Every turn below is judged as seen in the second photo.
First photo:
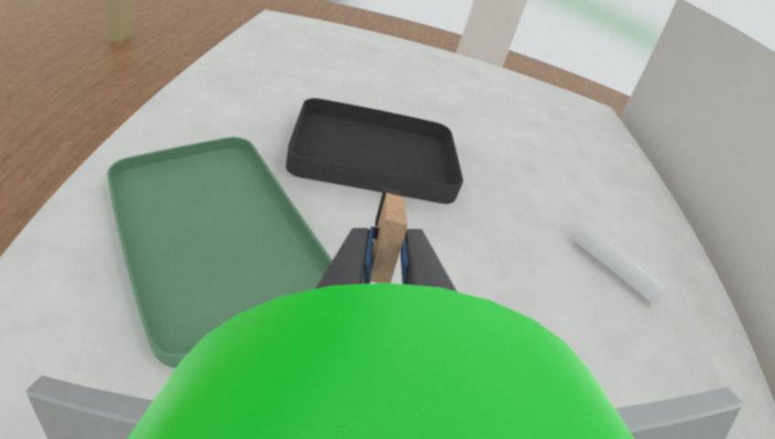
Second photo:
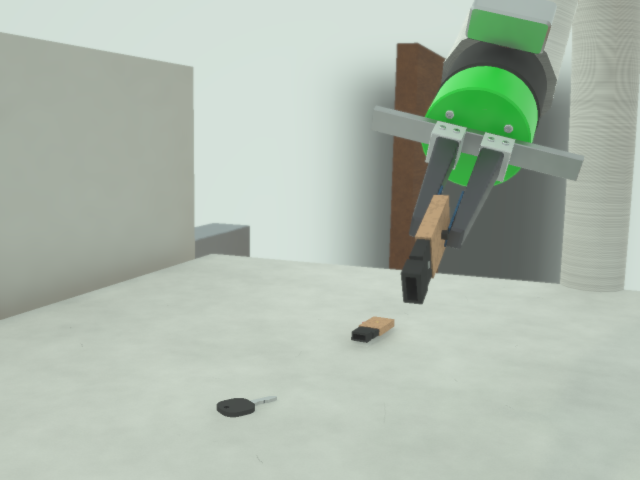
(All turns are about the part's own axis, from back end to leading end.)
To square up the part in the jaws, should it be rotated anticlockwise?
no
